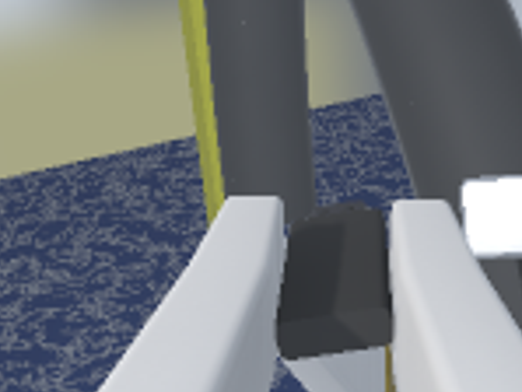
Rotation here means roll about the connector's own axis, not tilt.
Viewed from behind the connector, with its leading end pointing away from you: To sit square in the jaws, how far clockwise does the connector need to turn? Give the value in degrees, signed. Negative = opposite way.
11.3
